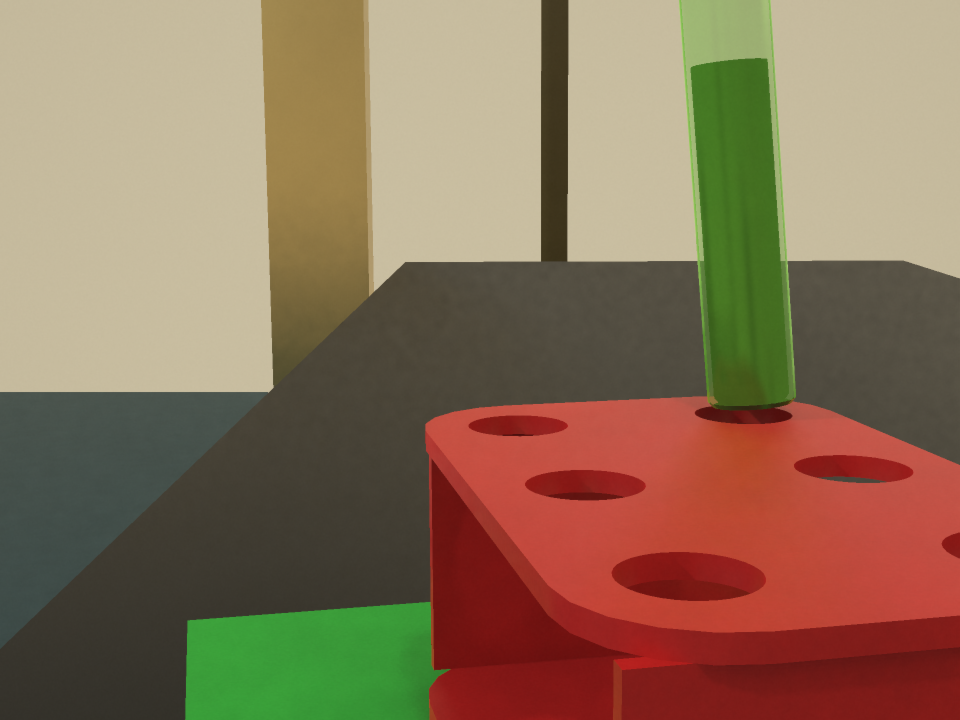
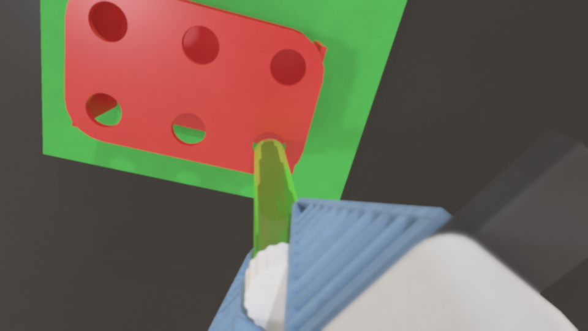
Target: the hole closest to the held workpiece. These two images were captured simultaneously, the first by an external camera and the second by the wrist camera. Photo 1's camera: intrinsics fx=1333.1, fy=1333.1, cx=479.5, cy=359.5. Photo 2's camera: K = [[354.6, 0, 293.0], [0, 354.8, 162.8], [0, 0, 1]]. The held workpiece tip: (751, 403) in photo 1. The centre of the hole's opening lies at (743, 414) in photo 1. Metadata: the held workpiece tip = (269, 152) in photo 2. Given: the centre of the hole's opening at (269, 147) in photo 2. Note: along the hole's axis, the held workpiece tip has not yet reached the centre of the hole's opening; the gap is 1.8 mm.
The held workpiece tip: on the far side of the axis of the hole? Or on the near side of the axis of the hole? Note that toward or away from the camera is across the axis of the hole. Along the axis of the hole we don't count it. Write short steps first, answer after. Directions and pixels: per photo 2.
Photo 2: tip at (269, 152), hole at (269, 147)
Photo 1: tip at (751, 403), hole at (743, 414)
Let g be the gap along the axis, d the offset away from photo 2's camera, and s the offset to the right in photo 2
s ≈ 0.6 mm
In photo 2 it looks 2.7 mm out along the axis: 0.35 g + 0.94 d = 2.7
In photo 1 it looks 2.1 mm out along the axis: 0.98 g + 0.1 d + 0.17 s = 2.1
Solving: g = 1.8 mm, d = 2.2 mm
Answer: far side

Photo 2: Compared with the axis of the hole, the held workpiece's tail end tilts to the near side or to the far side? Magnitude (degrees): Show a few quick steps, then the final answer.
If it were straight, the held workpiece would be seen about 21° from end-on
It's seen about 18° from end-on
Its tail end leans 21 - 18 = 3° to the near side, so its tip points to the far side
Answer: 3° to the near side

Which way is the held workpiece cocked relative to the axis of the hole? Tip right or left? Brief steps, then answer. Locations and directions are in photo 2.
Tip at (269, 152)
50 mm back along its center line: (273, 188)
If it were straight, that would be at (264, 194)
The difference has a component of 8.6 px right
At about 2.36 px/mm, that's 8.6 / 2.36 = 3.6 mm
Its tail end leans asin(3.6 / 50) = 4° that way, so its tip points left
Answer: left
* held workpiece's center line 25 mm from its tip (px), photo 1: (743, 275)
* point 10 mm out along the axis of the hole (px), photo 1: (744, 363)
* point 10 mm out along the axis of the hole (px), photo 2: (268, 154)
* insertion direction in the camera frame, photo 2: [-0.02, -0.38, 0.92]
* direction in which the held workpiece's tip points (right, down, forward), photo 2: [-0.10, -0.33, 0.94]
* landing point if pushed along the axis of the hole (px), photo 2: (269, 151)
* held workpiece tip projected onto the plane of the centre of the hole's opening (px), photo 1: (751, 412)
